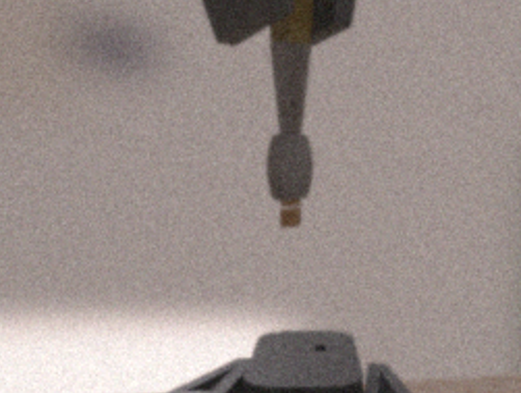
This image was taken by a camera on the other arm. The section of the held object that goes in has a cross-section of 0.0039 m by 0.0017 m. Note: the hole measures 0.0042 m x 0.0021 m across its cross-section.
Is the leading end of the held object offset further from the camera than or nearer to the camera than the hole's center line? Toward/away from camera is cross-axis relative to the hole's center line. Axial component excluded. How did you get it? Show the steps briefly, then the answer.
Leading end at (290, 226), hole at (320, 348)
Gap along the axis ≈ 21.6 mm
Pushed straight in, it lands at (289, 344)
Its miss has a component of 3.9 px further from the camera
Scale that way ≈ 1.41 px/mm
Offset = 3.9 / 1.41 = 2.8 mm
Answer: Further
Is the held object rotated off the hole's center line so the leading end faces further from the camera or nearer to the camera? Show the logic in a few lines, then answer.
Leading end at (290, 226)
30 mm back along its center line: (290, 49)
If it were straight, that would be at (291, 51)
The difference has a component of 3.3 px nearer to the camera
At about 1.26 px/mm, that's 3.3 / 1.26 = 2.6 mm
Its tail end leans asin(2.6 / 30) = 5° that way, so its leading end points further from the camera
Answer: Further
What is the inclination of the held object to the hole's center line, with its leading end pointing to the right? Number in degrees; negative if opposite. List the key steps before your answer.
Leading end at (290, 226)
30 mm back along its center line: (290, 49)
If it were straight, that would be at (291, 51)
The difference has a component of 0.1 px to the left
At about 5.96 px/mm, that's 0.1 / 5.96 = 0.0 mm
Its tail end leans asin(0.0 / 30) = 0° that way
Answer: 0
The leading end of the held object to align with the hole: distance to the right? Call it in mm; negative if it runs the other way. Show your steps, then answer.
Leading end at (290, 226), hole at (320, 348)
Gap along the axis ≈ 21.6 mm
Pushed straight in, it lands at (289, 344)
Its miss has a component of 30.6 px to the left
Scale that way ≈ 5.55 px/mm
Offset = 30.6 / 5.55 = 5.5 mm
Answer: +5.5
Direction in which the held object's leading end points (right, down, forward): [-0.04, 0.97, 0.22]
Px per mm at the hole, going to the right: 5.6
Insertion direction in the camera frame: [-0.03, 0.99, 0.14]
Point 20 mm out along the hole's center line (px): (321, 237)
